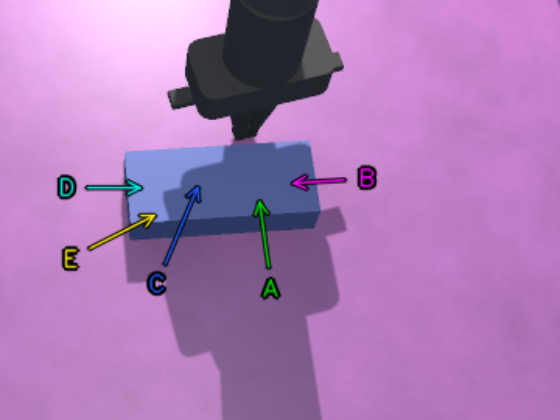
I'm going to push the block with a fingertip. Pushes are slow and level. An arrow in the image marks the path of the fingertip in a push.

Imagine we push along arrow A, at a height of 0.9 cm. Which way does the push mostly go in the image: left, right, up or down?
up

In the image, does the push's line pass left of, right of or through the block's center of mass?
Right of it

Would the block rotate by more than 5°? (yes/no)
yes
